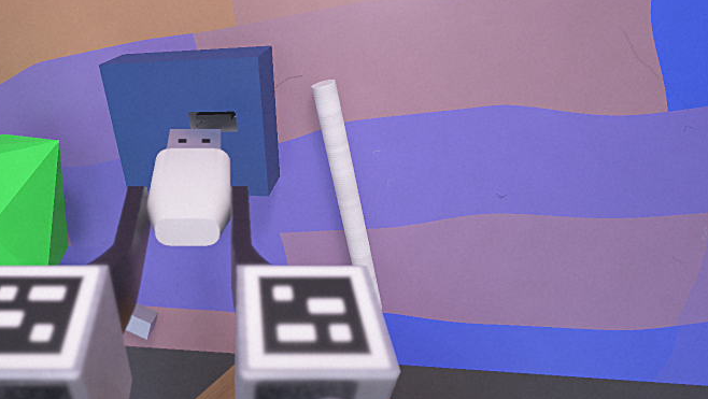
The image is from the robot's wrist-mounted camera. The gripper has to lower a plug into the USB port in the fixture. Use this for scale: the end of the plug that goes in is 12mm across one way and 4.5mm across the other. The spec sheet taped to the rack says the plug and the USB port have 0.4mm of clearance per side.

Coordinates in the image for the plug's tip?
(195, 136)
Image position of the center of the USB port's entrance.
(212, 121)
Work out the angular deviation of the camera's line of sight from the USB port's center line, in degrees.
28
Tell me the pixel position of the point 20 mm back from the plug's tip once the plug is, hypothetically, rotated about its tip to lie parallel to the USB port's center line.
(159, 171)
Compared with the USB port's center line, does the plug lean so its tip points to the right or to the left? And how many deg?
19° left
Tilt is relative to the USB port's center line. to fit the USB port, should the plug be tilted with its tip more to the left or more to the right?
right
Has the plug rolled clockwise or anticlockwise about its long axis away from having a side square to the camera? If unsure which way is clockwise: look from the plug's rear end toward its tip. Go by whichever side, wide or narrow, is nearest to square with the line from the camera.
Anticlockwise
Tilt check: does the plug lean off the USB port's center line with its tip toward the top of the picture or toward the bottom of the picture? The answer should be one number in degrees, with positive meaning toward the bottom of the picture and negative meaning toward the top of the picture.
-9
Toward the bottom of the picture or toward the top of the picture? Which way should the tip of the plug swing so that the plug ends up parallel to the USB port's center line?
Down
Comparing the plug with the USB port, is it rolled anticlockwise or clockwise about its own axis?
Clockwise
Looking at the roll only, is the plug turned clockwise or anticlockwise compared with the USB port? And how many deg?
8° clockwise
